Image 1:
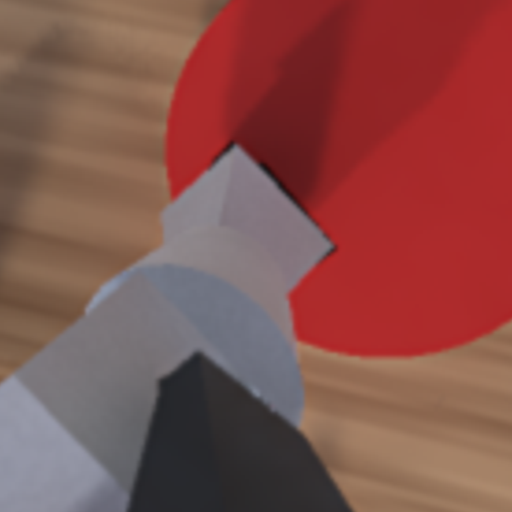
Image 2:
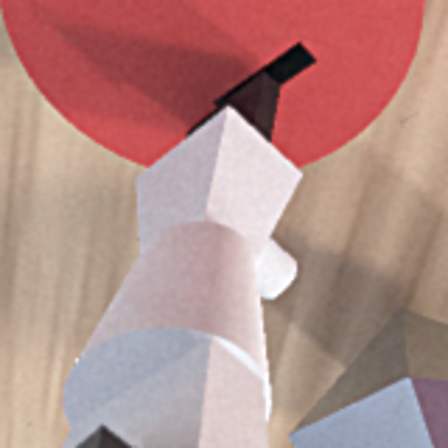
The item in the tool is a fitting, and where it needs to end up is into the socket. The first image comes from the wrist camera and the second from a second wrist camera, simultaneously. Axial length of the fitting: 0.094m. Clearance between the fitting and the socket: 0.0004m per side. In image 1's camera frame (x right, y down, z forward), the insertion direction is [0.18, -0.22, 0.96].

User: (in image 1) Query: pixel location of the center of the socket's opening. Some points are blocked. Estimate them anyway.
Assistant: [289, 213]
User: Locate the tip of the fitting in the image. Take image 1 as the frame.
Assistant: [263, 187]
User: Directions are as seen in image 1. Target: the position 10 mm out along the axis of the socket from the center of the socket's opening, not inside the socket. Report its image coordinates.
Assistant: [283, 236]
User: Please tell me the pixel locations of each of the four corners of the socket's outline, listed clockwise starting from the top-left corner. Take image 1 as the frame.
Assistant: [241, 178], [262, 160], [338, 248], [316, 265]
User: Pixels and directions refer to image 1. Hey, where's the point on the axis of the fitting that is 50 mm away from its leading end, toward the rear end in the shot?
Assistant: [206, 331]
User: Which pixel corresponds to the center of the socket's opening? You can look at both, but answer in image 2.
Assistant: [263, 82]
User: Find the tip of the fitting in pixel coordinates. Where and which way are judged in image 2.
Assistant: [233, 107]
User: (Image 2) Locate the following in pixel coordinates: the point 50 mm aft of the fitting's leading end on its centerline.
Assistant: [179, 339]
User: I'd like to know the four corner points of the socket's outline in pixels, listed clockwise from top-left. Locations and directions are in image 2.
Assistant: [211, 102], [299, 40], [318, 61], [230, 121]
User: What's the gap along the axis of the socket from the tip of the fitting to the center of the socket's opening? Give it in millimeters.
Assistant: 1.5 mm
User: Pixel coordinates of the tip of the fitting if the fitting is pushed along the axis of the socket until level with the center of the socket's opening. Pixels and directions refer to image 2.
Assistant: [235, 102]
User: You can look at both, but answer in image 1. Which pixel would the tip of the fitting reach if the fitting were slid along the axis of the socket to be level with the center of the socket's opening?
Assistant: [264, 184]
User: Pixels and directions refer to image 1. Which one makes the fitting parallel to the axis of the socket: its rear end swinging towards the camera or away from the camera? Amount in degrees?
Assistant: towards, 0.6°
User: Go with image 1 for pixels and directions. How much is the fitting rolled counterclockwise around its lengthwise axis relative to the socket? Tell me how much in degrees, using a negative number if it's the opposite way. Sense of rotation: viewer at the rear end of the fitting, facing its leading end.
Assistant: 3.3
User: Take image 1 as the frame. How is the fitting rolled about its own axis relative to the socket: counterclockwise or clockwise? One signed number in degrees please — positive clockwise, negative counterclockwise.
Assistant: -3.3
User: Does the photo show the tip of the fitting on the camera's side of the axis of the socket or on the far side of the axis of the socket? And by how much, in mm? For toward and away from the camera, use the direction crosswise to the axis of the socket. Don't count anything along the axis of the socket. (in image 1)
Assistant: camera's side, 3.1 mm
